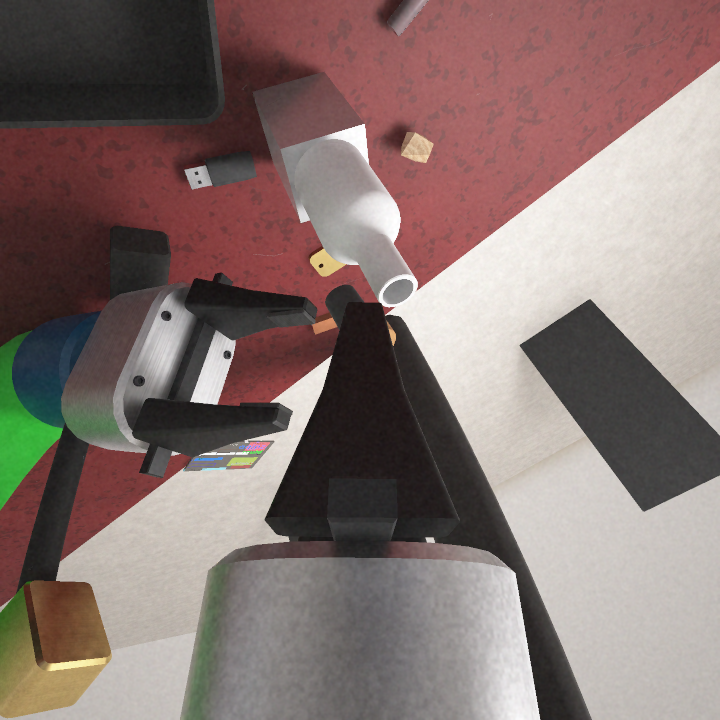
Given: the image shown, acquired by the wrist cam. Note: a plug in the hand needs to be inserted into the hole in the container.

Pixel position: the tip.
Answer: [340, 297]
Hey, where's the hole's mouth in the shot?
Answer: [398, 292]
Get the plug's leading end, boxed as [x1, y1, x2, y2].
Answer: [325, 284, 355, 309]
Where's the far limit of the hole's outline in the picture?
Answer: [402, 301]
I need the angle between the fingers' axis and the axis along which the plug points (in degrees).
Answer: 28
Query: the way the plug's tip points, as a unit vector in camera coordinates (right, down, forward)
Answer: [-0.46, -0.74, 0.49]
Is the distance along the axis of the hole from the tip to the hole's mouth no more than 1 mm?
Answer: yes
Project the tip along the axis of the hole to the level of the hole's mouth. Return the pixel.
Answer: [339, 295]
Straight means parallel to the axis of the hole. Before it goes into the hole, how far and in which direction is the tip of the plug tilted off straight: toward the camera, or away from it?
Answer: 5° toward the camera
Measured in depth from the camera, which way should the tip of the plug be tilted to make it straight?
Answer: Away from the camera
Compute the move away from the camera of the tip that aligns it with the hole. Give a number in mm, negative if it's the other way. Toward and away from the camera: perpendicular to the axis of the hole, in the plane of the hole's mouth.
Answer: 13
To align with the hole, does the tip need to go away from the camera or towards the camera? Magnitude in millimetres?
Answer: 13 mm away
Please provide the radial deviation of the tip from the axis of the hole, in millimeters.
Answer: 23
